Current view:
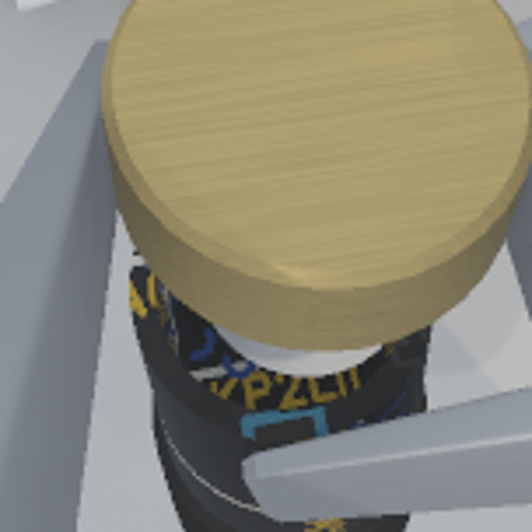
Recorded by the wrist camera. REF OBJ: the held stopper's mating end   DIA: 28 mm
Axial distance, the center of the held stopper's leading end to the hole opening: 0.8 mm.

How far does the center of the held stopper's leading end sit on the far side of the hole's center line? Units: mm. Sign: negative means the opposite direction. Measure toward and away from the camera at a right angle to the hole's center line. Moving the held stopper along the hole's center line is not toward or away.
+0.7

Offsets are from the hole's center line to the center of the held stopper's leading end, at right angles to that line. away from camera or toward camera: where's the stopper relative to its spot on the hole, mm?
away from camera, 0.7 mm

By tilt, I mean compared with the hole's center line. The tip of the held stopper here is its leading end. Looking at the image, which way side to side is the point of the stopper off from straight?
Left

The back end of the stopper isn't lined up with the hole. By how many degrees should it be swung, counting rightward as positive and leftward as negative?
-3°

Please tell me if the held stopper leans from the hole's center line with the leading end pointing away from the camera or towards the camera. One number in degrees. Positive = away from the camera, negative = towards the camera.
-1

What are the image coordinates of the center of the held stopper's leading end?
(302, 266)

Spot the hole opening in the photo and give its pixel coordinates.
(281, 276)

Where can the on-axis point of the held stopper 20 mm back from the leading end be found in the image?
(310, 174)

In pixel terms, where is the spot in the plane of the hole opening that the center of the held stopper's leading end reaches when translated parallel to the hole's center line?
(302, 269)
